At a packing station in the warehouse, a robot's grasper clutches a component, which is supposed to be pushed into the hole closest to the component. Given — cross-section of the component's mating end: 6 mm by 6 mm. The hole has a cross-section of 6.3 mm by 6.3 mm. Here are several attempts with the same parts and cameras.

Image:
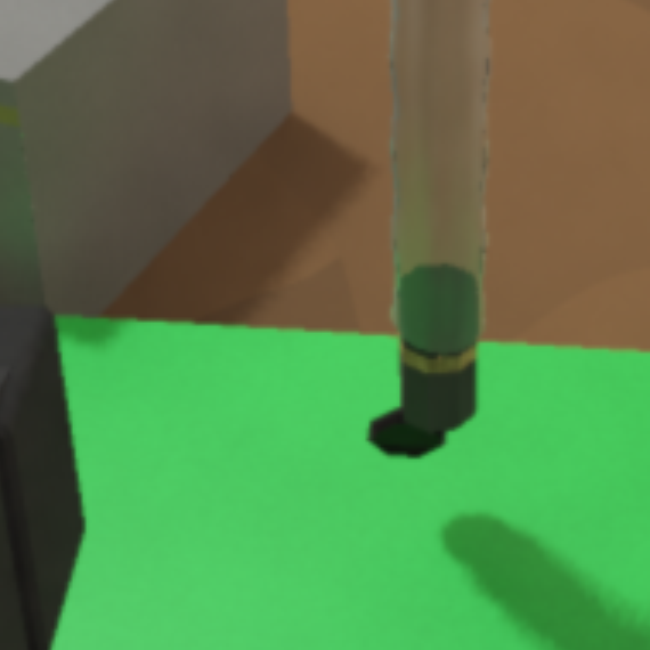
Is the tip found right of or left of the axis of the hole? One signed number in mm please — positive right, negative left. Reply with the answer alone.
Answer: 3

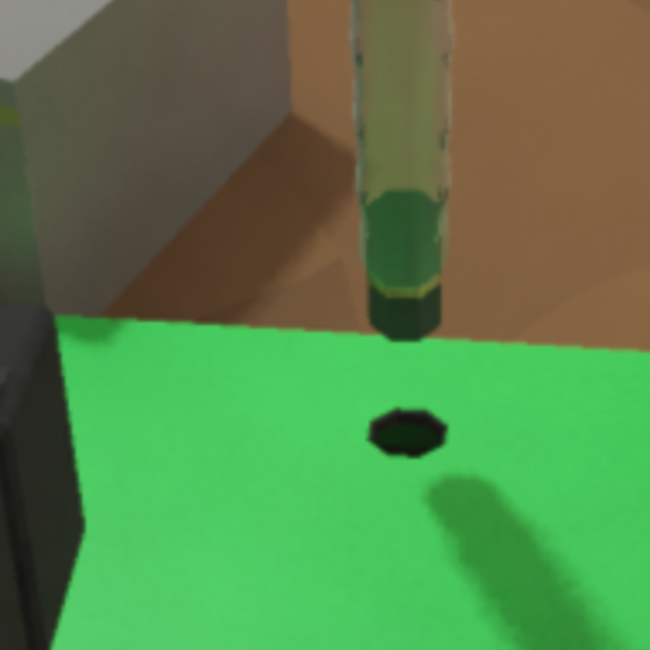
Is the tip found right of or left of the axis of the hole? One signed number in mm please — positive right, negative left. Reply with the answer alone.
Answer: 0

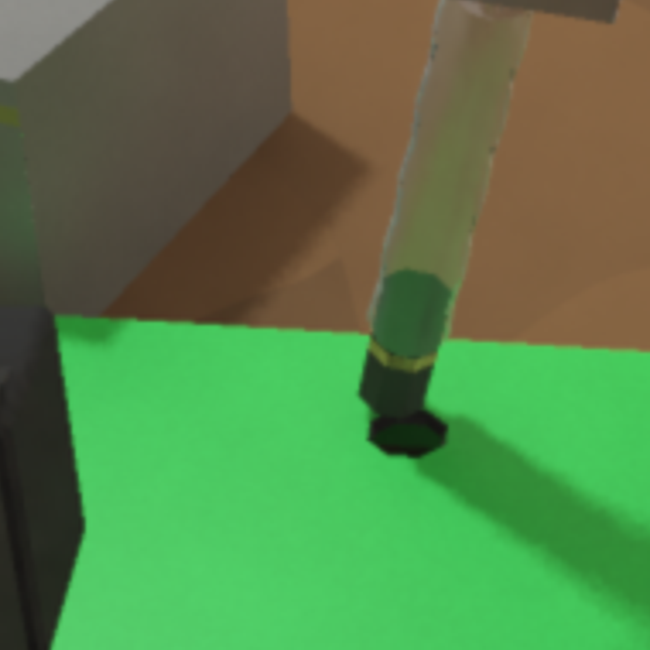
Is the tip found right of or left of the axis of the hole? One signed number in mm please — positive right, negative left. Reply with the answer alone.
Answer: -1

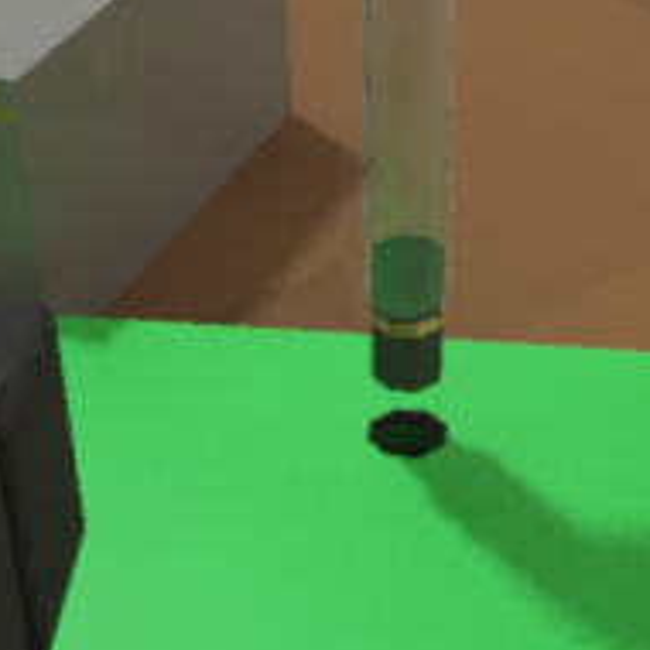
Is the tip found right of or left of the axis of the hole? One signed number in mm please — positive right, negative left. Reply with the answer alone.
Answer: 0

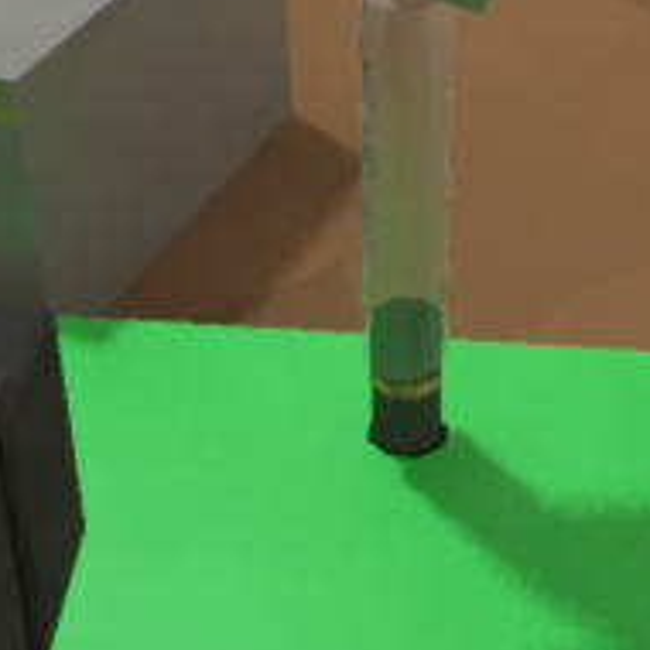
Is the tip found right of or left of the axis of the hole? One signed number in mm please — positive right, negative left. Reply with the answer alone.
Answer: 0

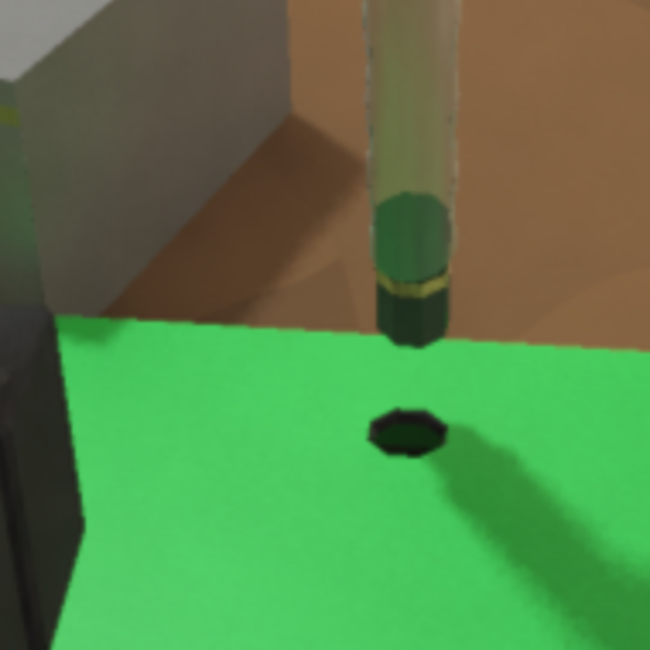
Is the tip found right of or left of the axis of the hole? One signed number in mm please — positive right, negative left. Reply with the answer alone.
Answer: 0

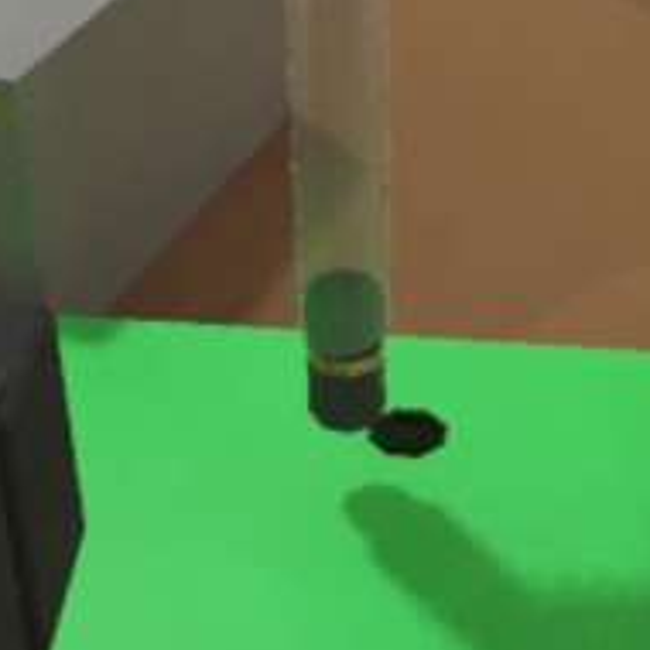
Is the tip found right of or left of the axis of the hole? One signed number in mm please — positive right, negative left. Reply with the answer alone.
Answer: -5

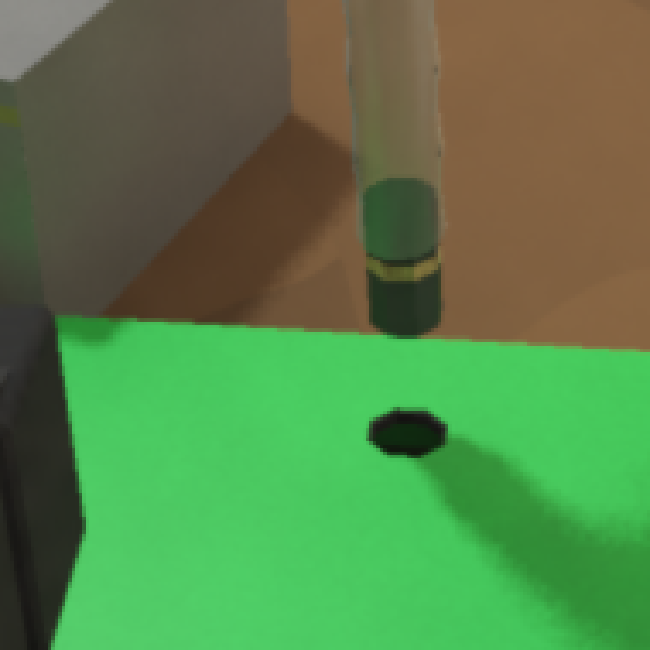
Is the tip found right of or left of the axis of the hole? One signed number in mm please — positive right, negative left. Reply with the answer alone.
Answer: 0
